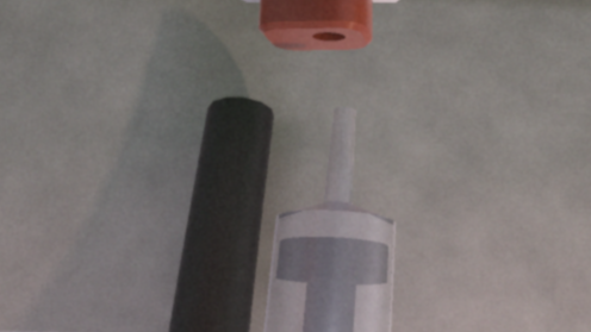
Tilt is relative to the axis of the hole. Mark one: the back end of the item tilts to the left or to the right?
left
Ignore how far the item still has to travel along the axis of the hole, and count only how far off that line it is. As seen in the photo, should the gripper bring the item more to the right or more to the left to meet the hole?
It should bring it more to the left.
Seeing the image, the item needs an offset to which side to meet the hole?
The left
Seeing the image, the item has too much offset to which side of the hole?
The right
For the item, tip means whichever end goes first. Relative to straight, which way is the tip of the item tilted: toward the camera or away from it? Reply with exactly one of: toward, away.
away
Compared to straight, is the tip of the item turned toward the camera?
No
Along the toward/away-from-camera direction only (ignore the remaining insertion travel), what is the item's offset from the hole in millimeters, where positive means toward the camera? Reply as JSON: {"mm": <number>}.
{"mm": -4}
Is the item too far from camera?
Yes
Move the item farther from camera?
No
